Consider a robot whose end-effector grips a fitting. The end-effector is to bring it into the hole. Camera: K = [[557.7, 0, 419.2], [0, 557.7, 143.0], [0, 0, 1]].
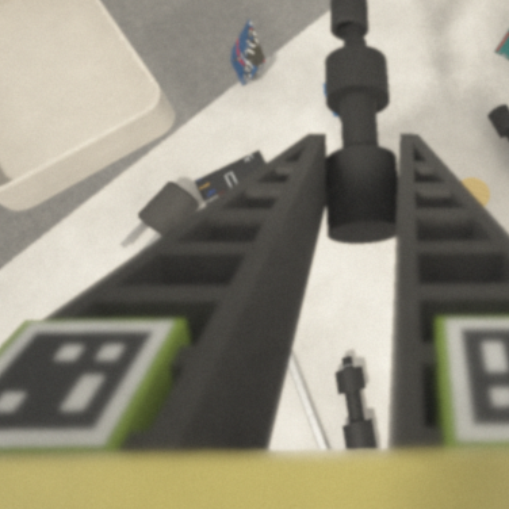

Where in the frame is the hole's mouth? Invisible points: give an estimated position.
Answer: (349, 30)

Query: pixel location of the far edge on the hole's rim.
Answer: (349, 39)

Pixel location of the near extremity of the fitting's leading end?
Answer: (354, 34)

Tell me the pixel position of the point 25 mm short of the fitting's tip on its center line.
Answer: (359, 123)

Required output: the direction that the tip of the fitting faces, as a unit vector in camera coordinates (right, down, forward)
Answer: [-0.09, -0.90, 0.43]

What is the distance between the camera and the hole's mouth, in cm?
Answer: 15.4 cm

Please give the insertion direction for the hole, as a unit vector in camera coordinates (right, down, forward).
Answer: [-0.07, -0.90, 0.44]

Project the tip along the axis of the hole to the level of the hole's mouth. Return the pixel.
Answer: (354, 33)

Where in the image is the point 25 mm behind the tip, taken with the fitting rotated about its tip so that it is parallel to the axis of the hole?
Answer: (356, 123)

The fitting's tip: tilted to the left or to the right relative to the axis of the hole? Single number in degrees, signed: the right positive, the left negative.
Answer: -1.4

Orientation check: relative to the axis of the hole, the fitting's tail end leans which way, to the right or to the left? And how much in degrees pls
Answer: 1.4 deg right

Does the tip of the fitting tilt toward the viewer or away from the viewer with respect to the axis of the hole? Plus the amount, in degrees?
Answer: 0.0 deg
